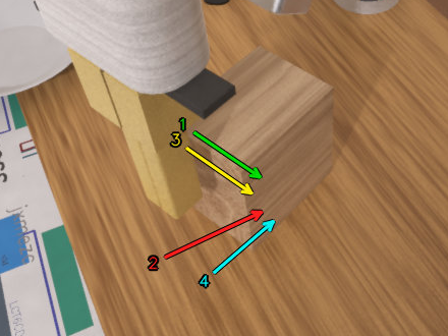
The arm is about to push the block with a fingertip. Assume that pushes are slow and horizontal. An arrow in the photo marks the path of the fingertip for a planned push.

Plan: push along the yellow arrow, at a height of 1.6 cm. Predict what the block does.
It slides, and turns counterclockwise by about 20° (seen from above).
